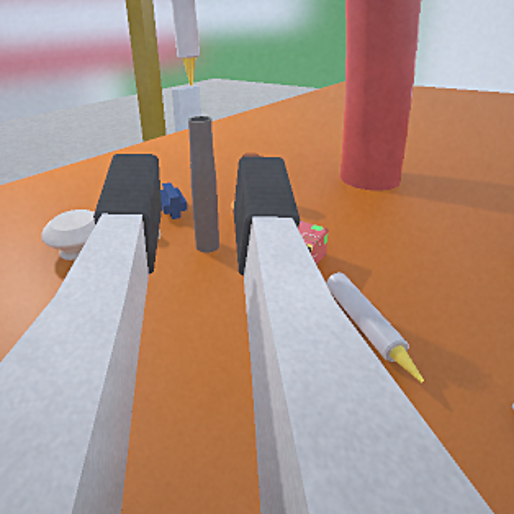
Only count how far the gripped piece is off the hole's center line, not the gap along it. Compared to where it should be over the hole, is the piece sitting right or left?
left

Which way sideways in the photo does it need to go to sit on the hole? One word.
right
